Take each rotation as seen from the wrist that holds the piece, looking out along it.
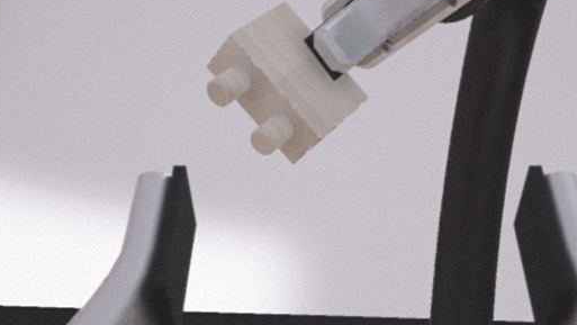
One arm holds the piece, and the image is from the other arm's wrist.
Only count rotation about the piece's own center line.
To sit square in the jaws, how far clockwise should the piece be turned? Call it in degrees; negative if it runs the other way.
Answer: -7
